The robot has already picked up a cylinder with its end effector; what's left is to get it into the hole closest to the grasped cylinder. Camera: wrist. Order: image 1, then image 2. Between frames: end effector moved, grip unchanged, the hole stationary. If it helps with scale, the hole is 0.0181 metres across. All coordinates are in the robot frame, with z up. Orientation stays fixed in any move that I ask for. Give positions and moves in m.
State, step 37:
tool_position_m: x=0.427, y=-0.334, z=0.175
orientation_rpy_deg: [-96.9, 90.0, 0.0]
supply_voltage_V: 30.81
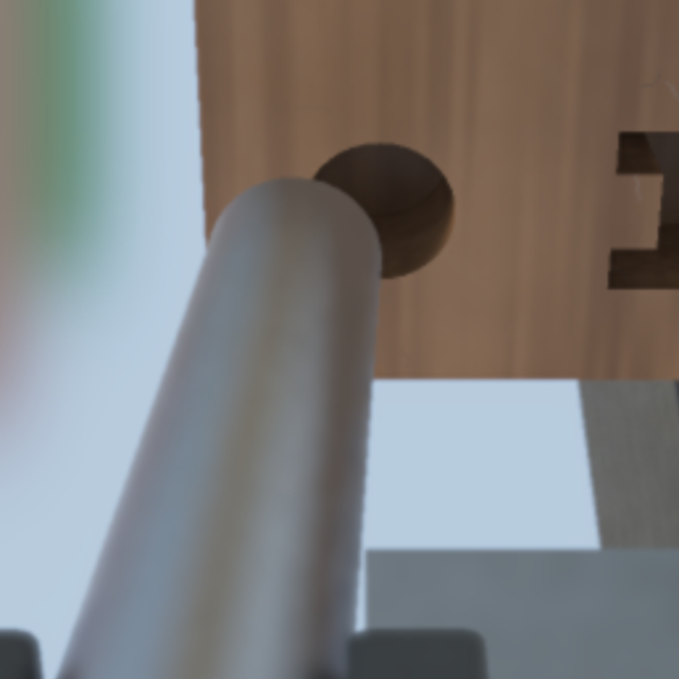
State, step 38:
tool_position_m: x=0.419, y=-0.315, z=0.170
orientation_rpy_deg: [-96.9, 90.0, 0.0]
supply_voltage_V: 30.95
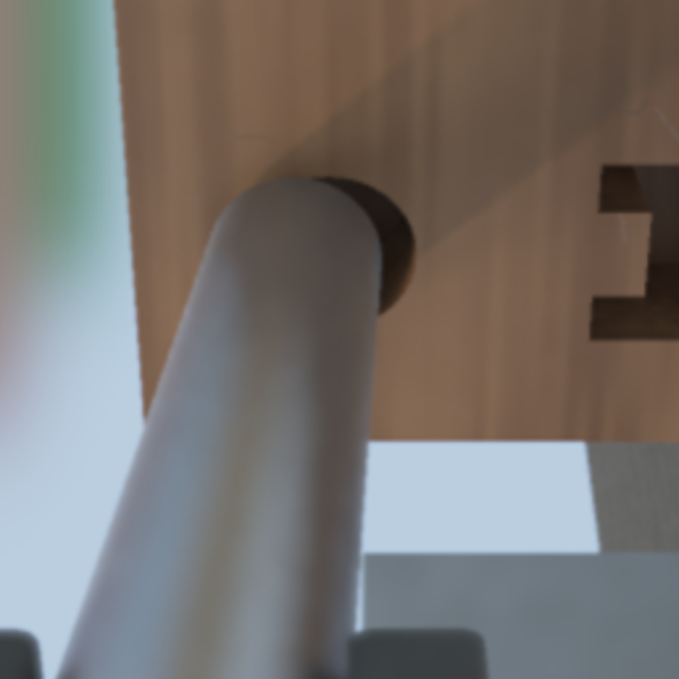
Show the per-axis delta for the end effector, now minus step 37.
x=-0.008, y=0.019, z=-0.005
